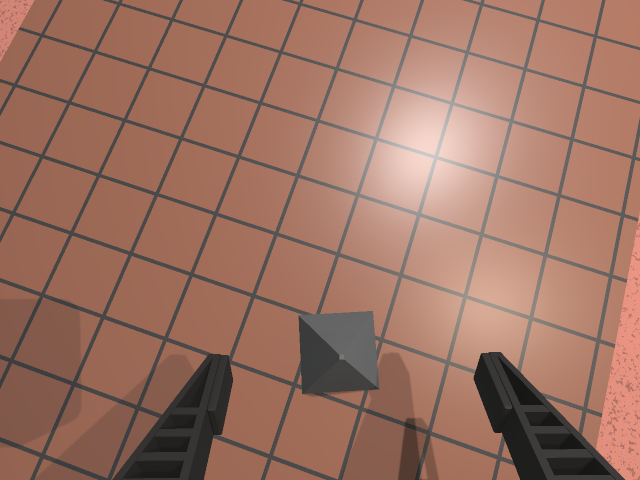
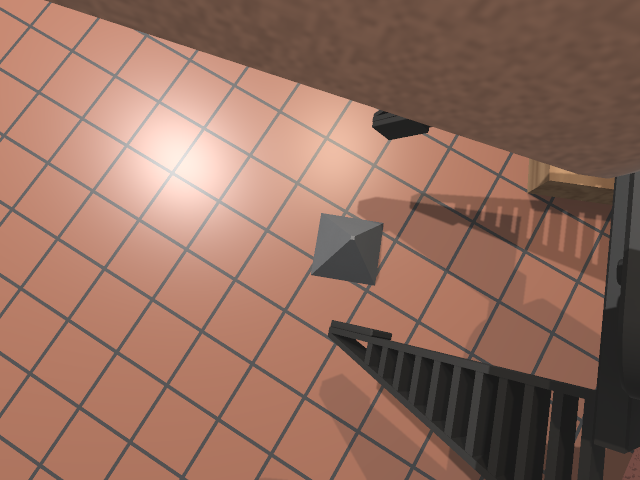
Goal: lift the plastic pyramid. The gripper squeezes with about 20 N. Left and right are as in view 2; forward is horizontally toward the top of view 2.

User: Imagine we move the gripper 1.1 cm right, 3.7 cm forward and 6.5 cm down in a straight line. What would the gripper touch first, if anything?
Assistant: The plastic pyramid
